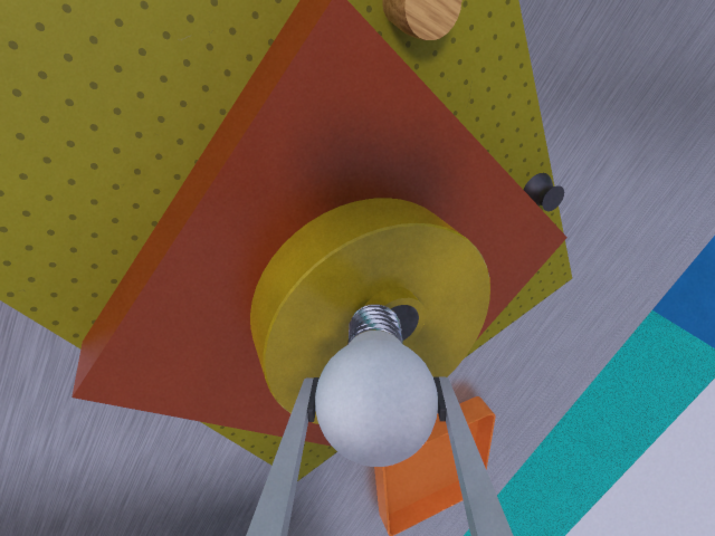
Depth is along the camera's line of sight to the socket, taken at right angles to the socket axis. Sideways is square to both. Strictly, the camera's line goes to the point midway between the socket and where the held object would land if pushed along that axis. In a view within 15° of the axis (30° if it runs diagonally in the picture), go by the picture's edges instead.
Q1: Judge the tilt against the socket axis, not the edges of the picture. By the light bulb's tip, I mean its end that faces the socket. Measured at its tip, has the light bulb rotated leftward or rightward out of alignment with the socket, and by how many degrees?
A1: Rightward, 16°

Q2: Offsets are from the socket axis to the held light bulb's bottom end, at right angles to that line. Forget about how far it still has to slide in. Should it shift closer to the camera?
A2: No

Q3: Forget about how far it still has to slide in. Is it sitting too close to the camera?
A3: Yes

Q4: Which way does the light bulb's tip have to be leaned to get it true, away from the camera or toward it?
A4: Toward

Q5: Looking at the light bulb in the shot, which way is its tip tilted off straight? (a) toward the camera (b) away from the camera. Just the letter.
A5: b

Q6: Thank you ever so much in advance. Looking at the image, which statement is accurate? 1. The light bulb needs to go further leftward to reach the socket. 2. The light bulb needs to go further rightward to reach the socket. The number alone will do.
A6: 2
